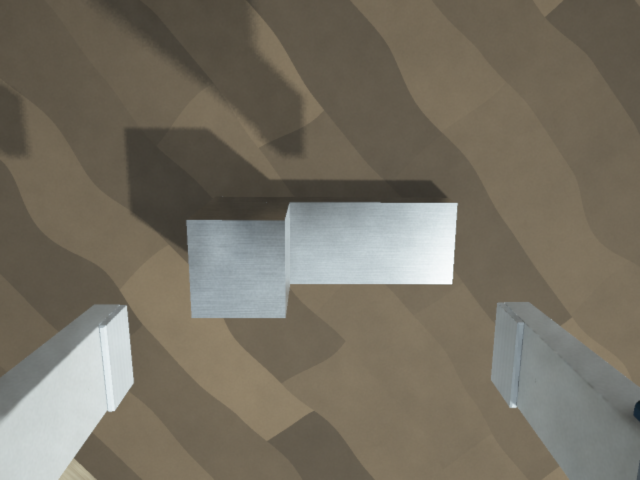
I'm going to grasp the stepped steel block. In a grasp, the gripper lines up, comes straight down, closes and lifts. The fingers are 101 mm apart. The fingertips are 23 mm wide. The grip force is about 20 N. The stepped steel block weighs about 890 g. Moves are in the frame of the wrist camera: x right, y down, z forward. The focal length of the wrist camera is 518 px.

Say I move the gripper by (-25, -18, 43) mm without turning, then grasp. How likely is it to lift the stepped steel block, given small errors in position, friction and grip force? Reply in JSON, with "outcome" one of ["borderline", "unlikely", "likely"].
{"outcome": "borderline"}
